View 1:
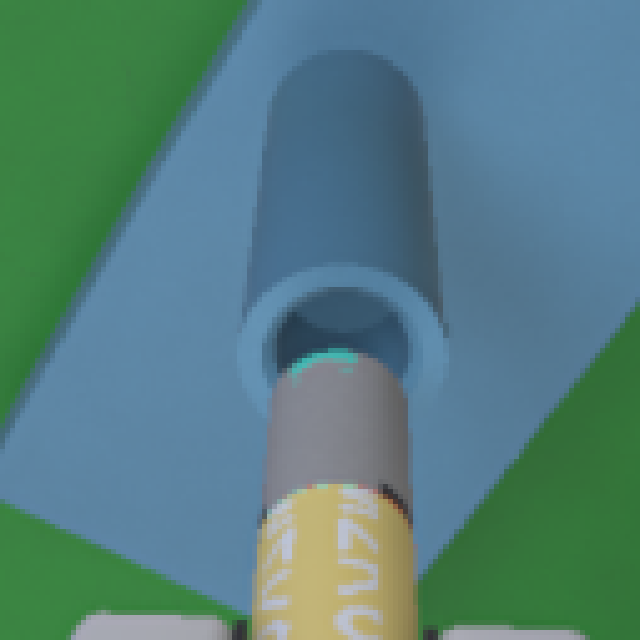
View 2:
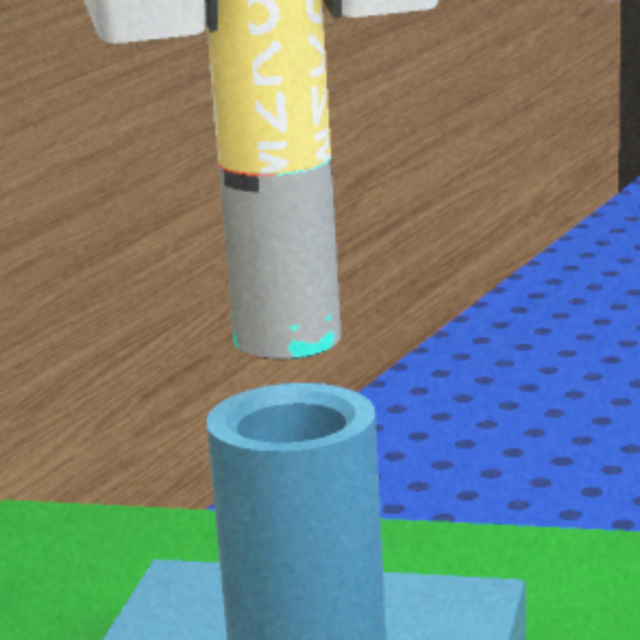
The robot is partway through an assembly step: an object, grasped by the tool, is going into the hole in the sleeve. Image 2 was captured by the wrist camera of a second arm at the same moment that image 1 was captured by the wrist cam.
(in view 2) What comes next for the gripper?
It's lined up and straight, so push it straight in.
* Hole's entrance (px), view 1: (342, 358)
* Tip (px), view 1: (339, 408)
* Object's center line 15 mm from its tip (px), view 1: (336, 521)
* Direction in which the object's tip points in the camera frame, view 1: [0.01, -0.65, 0.76]
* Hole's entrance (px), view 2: (290, 415)
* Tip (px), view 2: (287, 341)
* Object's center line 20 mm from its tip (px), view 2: (273, 139)
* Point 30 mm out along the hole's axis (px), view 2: (269, 117)
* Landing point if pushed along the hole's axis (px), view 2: (292, 415)
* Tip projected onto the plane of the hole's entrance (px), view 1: (340, 357)
